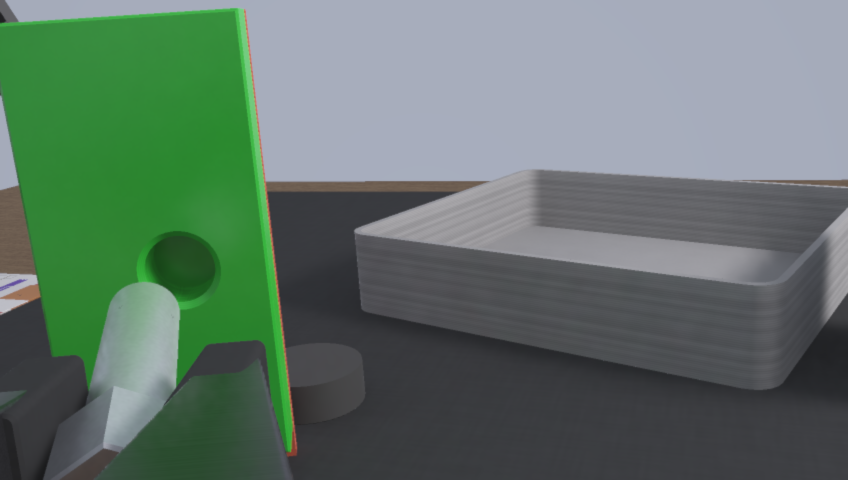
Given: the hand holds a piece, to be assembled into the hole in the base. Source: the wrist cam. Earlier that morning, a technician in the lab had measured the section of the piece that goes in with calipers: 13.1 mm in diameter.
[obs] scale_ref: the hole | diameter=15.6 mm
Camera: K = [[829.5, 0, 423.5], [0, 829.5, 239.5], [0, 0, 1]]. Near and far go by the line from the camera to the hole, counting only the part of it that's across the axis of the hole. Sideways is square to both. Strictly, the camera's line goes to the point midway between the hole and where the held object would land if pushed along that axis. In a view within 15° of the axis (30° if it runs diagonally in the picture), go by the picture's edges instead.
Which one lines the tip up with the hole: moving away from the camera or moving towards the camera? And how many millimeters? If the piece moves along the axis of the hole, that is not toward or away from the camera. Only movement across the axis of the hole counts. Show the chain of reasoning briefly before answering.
Tip at (144, 313), hole at (179, 270)
Gap along the axis ≈ 26.4 mm
Pushed straight in, it lands at (167, 274)
Its miss has a component of 8.5 px away from the camera
Scale that way ≈ 4.29 px/mm
Offset = 8.5 / 4.29 = 2.0 mm
=> 2.0 mm towards
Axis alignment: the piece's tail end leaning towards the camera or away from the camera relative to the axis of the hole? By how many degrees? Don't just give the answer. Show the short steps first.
Tip at (144, 313)
30 mm back along its center line: (133, 390)
If it were straight, that would be at (107, 375)
The difference has a component of 3.4 px away from the camera
At about 5.88 px/mm, that's 3.4 / 5.88 = 0.6 mm
Its tail end leans asin(0.6 / 30) = 1° that way, so its tip points towards the camera
=> 1 degree away
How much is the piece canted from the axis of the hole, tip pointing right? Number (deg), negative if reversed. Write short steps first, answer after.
Tip at (144, 313)
30 mm back along its center line: (133, 390)
If it were straight, that would be at (107, 375)
The difference has a component of 30.3 px right
At about 6.44 px/mm, that's 30.3 / 6.44 = 4.7 mm
Its tail end leans asin(4.7 / 30) = 9° that way, so its tip points left
=> -9
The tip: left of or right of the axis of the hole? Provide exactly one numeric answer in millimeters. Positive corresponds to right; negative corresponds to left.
-1.8
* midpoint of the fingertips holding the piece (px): (151, 409)
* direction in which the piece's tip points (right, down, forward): [-0.25, -0.33, 0.91]
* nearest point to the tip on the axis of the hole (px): (157, 309)
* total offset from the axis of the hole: 2.7 mm
